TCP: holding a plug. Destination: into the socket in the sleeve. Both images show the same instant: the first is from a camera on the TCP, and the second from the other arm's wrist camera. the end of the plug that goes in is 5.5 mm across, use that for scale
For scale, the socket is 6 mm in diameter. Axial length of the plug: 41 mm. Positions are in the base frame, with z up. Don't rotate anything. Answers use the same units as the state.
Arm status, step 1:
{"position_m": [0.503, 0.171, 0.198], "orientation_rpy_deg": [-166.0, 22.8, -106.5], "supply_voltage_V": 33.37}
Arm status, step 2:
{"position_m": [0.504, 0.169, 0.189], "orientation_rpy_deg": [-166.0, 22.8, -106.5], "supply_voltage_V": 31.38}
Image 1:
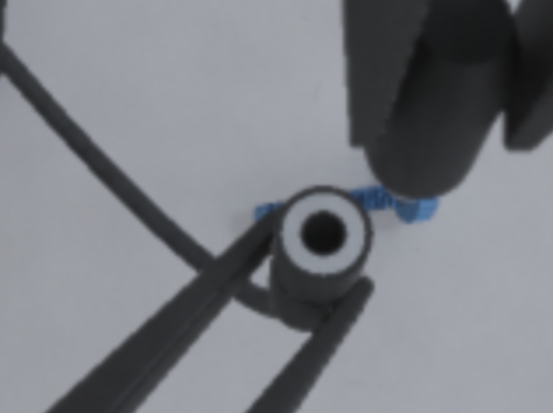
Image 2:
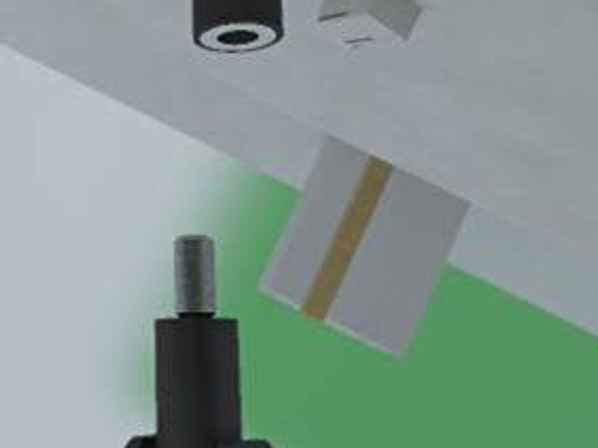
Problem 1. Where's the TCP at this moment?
[0.504, 0.169, 0.189]

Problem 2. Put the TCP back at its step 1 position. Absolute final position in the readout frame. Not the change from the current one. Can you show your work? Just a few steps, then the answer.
Now at [0.504, 0.169, 0.189]
Move by [-0.001, 0.002, 0.009]
x: 0.504 - 0.001 = 0.503
y: 0.169 + 0.002 = 0.171
z: 0.189 + 0.009 = 0.198
Answer: [0.503, 0.171, 0.198]

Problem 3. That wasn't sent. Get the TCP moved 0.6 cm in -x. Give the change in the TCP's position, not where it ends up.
[-0.006, 0.000, 0.000]
